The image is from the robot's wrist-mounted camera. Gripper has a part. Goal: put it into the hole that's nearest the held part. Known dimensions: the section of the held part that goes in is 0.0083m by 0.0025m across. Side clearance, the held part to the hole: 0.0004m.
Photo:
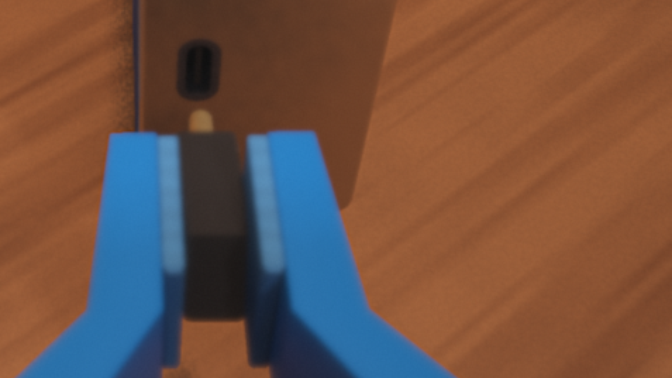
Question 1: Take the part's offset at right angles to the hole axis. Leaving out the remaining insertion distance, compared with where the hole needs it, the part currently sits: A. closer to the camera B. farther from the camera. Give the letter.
A

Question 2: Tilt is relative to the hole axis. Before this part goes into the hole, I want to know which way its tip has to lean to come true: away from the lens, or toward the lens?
Toward the lens
